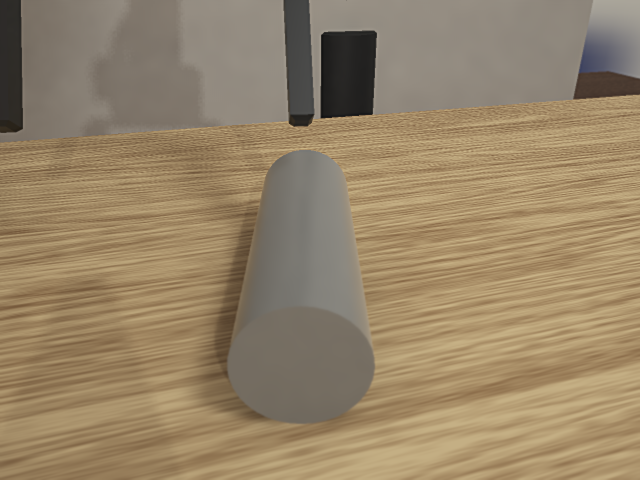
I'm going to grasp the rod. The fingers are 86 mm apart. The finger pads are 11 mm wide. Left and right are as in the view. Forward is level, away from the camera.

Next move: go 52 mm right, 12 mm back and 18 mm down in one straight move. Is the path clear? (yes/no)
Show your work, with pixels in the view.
Path of the gripper's tip: [156, 126] to [318, 192]
Height above the table: 48 mm to 31 mm
Nothing is in the way.
Answer: yes
